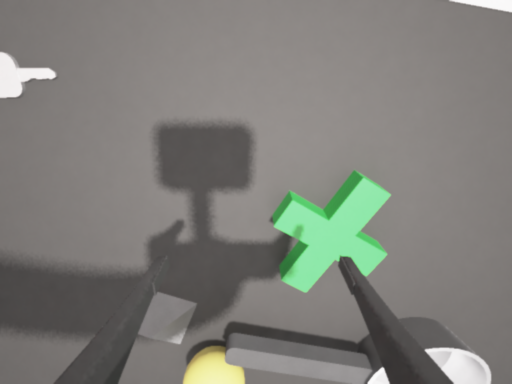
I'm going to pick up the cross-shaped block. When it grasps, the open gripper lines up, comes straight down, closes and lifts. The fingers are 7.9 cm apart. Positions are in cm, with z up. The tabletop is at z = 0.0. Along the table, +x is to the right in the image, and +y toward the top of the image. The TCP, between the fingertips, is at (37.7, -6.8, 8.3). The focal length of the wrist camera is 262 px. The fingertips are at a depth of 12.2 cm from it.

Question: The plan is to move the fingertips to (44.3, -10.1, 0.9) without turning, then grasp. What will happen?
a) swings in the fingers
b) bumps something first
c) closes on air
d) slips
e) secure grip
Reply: e

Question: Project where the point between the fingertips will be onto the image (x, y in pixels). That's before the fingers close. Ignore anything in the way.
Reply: (338, 235)
